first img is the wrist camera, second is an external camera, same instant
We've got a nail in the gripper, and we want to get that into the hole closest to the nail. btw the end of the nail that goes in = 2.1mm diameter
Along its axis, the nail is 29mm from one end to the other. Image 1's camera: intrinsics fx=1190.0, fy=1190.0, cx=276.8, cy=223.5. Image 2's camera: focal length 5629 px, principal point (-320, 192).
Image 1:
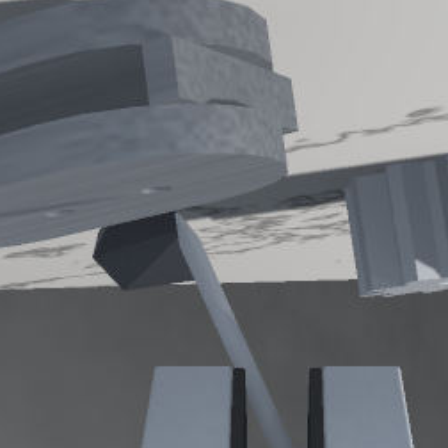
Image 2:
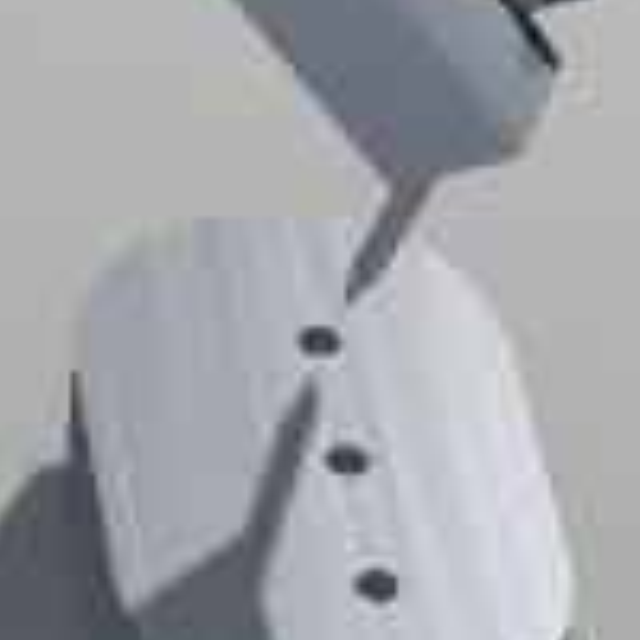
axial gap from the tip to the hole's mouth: 0.23 cm
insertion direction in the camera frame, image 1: [-0.14, -0.98, 0.14]
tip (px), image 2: (344, 305)
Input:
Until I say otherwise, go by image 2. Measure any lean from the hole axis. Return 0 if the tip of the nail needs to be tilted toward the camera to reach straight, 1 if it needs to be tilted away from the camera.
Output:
1
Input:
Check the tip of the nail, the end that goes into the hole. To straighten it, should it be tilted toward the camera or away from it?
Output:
Away from it
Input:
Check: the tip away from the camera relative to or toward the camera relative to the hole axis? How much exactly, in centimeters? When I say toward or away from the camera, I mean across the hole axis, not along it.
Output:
away, 0.12 cm
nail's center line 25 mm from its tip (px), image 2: (521, 4)
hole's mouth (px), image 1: (156, 189)
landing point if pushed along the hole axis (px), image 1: (173, 189)
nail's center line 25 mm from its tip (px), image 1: (277, 438)
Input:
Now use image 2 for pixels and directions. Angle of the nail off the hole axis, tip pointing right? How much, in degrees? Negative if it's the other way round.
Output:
-21
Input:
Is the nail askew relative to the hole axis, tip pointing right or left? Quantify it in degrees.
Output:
left, 21°
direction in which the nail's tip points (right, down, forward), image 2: [-0.39, 0.78, 0.49]
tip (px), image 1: (176, 212)
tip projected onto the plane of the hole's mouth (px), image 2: (342, 331)
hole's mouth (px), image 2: (318, 340)
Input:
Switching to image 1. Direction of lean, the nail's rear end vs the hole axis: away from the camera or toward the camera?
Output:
away
